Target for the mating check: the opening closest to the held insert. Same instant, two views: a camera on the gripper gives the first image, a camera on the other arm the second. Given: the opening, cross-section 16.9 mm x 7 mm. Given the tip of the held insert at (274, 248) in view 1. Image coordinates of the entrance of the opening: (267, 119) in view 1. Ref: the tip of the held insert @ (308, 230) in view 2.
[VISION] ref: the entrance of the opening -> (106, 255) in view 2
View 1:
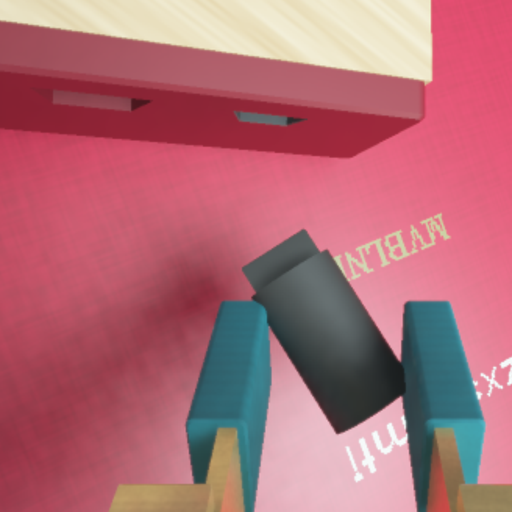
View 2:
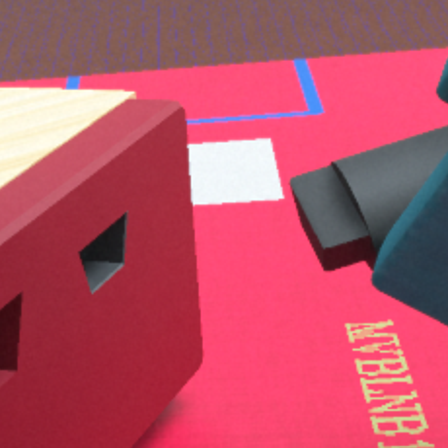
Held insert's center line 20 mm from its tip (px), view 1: (323, 326)
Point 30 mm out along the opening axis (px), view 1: (266, 249)
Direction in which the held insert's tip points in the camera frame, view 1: [-0.54, -0.84, 0.08]
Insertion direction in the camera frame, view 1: [0.00, -1.00, 0.10]
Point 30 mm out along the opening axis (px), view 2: (307, 271)
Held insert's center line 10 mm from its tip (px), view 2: (379, 208)
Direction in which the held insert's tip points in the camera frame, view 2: [-0.95, 0.30, 0.01]
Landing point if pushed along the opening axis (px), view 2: (103, 216)
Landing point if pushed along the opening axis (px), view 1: (275, 112)
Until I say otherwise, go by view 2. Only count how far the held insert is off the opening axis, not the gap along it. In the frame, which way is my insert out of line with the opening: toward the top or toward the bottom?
top
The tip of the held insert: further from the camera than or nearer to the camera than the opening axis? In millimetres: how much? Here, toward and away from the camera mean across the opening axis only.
2.0 mm nearer
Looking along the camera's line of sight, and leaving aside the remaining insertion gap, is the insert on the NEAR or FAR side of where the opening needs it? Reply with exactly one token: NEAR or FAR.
NEAR
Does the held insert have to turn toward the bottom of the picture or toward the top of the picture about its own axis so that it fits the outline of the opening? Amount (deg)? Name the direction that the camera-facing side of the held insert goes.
21° up
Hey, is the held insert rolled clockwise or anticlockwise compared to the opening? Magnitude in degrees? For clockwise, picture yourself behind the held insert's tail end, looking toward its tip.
21° anticlockwise
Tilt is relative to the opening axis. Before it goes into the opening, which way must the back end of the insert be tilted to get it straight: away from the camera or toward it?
The back end must be tilted 25° toward the camera.
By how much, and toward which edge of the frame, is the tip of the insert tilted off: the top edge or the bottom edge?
22° toward the bottom edge
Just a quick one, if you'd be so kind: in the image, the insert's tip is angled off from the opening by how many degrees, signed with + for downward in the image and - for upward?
+22°
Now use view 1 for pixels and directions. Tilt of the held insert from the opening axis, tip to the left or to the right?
Left
